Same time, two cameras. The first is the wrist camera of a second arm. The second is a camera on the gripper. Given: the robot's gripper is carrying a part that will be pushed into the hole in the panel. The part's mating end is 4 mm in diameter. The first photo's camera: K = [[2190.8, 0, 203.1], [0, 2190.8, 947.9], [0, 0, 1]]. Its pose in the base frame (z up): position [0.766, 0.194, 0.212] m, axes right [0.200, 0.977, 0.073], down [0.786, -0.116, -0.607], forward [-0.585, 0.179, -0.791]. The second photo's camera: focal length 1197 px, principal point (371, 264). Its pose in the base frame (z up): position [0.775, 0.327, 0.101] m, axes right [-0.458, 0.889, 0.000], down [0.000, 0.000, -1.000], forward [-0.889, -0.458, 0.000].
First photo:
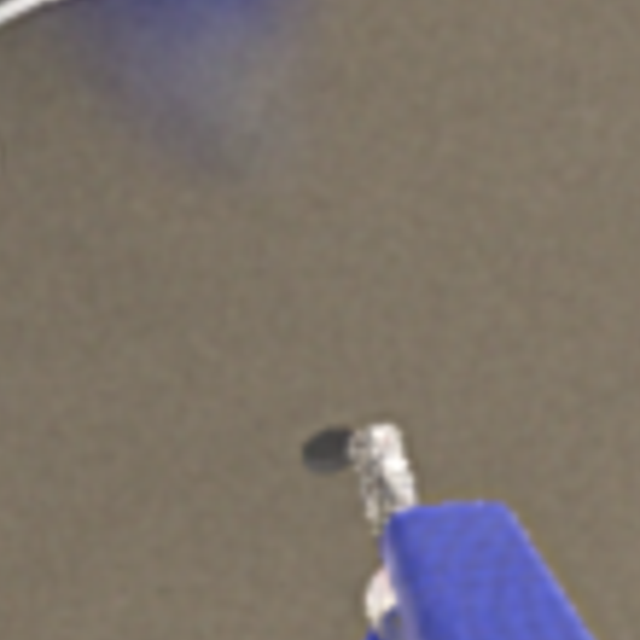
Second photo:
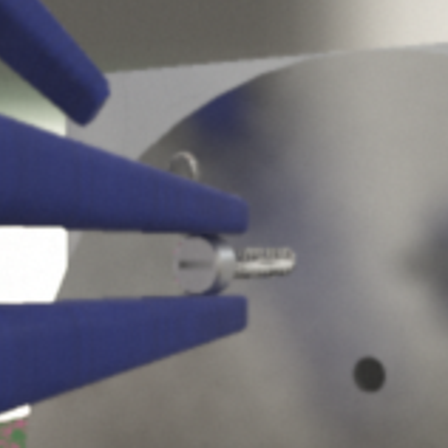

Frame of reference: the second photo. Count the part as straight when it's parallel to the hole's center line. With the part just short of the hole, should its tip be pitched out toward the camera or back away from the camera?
Back away from the camera
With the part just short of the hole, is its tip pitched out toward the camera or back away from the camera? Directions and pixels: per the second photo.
Out toward the camera
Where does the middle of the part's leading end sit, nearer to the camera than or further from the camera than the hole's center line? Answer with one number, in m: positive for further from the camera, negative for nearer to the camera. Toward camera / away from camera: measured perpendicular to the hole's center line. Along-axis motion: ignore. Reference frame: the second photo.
0.0015
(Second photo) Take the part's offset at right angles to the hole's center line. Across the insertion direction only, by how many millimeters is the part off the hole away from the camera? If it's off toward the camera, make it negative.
+1.5 mm
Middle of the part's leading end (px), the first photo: (375, 443)
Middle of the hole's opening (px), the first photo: (331, 451)
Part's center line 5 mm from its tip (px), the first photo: (387, 487)
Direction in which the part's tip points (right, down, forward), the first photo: [-0.15, -0.81, 0.57]
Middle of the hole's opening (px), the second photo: (369, 374)
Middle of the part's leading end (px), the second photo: (284, 261)
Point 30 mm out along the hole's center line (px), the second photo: (259, 394)
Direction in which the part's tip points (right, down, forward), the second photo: [0.50, -0.03, 0.87]
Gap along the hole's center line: 0.0190 m
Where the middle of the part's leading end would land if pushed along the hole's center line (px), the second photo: (350, 261)
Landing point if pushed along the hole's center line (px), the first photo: (318, 295)
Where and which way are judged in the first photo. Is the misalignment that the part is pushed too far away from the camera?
No
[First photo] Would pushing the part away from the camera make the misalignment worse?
No
